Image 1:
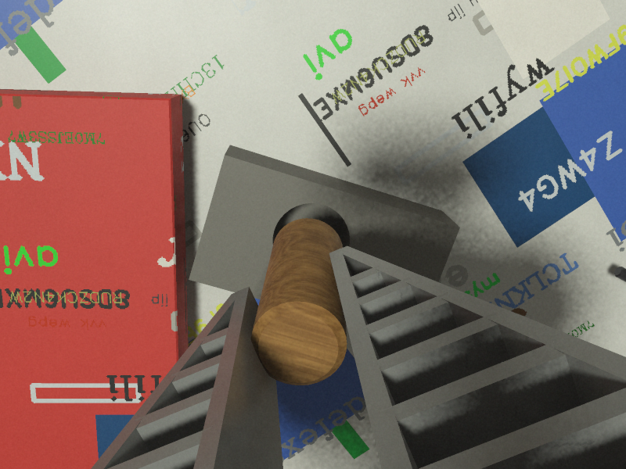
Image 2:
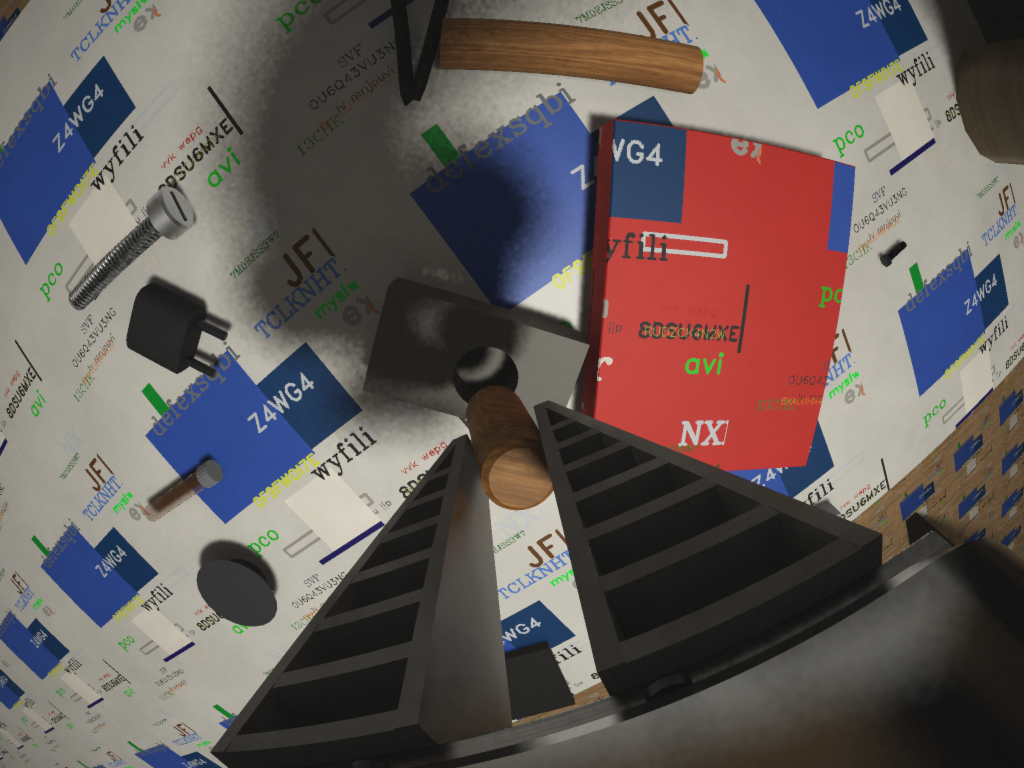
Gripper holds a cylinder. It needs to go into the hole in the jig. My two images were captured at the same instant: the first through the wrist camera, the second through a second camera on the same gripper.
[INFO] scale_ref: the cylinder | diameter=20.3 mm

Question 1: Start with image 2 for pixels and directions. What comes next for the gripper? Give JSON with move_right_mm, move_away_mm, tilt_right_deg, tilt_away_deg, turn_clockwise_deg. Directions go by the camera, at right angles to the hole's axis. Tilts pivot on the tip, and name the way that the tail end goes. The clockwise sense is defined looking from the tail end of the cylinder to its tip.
{"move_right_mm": -1.9, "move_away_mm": -4.7, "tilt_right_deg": -5, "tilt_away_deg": 4, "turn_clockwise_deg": 0}
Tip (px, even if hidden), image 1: (308, 249)
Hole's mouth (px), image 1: (311, 240)
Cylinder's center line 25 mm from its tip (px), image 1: (304, 285)
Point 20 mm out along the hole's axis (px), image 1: (314, 259)
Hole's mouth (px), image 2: (485, 378)
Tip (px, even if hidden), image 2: (494, 412)
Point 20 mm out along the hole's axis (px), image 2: (487, 396)
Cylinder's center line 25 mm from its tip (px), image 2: (504, 436)
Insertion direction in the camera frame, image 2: [-0.09, -0.34, 0.94]
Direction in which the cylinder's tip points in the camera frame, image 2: [-0.17, -0.26, 0.95]
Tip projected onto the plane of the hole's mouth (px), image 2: (491, 388)
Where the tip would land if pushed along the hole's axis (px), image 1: (304, 227)

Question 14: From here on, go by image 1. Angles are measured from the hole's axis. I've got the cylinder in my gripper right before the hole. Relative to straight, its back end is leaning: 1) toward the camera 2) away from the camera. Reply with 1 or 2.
2

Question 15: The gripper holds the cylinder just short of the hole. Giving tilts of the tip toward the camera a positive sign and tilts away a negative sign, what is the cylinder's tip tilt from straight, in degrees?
+4°
